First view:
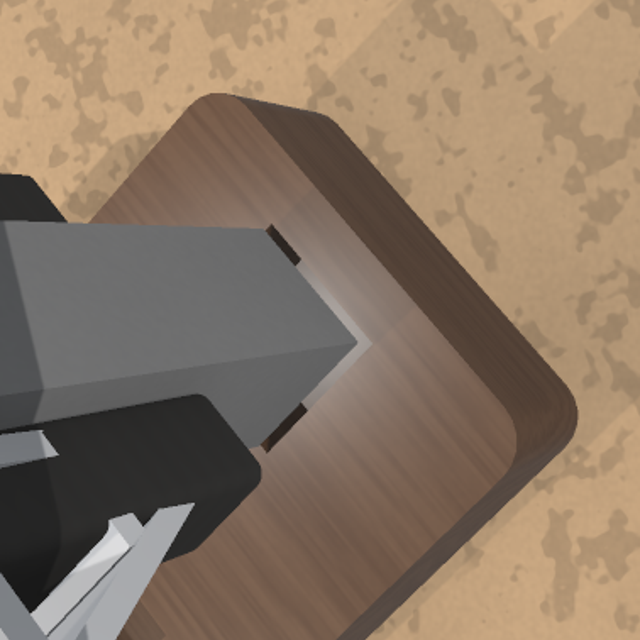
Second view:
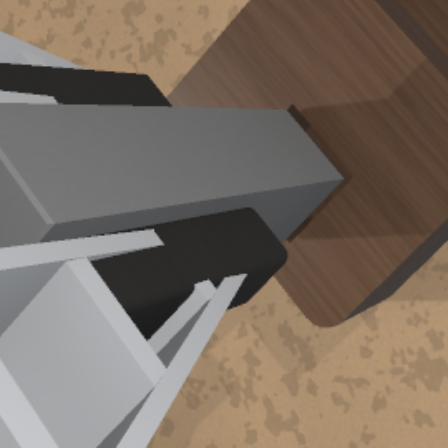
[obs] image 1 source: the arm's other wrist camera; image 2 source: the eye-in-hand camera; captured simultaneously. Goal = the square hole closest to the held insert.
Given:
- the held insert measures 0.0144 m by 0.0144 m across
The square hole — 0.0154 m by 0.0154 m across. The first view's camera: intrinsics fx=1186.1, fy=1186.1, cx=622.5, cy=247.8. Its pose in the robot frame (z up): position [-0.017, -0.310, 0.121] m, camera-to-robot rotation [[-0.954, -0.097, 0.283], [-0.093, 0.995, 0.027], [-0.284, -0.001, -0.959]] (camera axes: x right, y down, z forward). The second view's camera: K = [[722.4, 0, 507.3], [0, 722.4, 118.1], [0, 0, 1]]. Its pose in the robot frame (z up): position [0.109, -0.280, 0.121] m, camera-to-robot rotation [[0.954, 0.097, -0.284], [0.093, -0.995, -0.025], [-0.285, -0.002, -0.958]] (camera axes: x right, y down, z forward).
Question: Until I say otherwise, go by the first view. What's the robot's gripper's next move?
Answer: It's lined up and straight, so guide it straight in.
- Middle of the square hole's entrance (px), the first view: [269, 338]
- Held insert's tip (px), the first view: [263, 337]
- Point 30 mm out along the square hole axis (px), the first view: [25, 369]
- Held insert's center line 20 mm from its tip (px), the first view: [114, 355]
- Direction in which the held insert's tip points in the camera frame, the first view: [0.28, 0.00, 0.96]
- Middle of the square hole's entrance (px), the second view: [291, 173]
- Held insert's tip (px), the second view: [286, 175]
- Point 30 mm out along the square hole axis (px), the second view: [142, 191]
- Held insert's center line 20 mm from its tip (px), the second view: [195, 187]
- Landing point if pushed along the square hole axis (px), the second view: [290, 174]
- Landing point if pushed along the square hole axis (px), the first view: [270, 336]
